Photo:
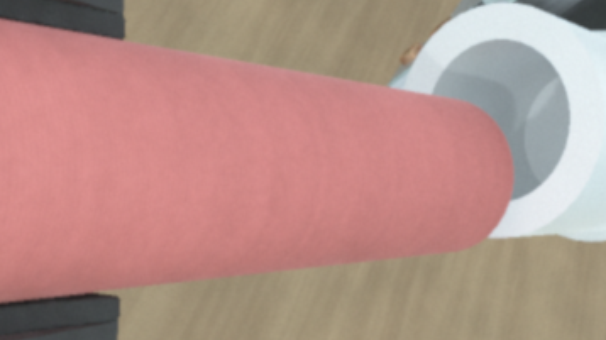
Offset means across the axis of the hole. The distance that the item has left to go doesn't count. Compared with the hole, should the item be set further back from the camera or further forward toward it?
Further forward

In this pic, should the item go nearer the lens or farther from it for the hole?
Nearer

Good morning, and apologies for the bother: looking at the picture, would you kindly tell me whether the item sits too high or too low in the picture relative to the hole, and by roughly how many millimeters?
Too low, by 7 mm

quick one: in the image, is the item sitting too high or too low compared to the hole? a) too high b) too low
b

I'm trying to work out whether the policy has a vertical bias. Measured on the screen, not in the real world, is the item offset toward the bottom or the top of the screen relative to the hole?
Bottom
